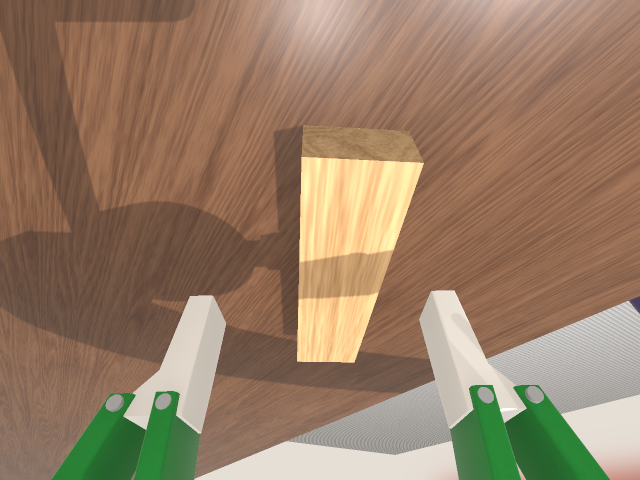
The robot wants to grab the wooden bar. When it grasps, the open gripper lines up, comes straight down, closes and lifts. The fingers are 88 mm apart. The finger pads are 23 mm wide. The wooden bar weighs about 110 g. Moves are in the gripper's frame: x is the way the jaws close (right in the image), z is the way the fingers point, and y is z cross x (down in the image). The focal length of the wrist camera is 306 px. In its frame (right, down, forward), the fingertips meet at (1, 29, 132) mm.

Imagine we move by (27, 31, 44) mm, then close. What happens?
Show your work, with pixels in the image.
Open fingertips: (293, 272) and (438, 269)
Their height above the table: 6 mm
Way in: clear.
The fingers overlap it by 19 mm from their tips.
Width at the pads: 43 mm
Once gripped, the pads press on it head-on.
Weight: about 110 g
Center of mass: (336, 280), 1 mm horizontally from the middle of where it's gripped
The pads can hold that.
Answer: It's held firmly, and lifts cleanly.
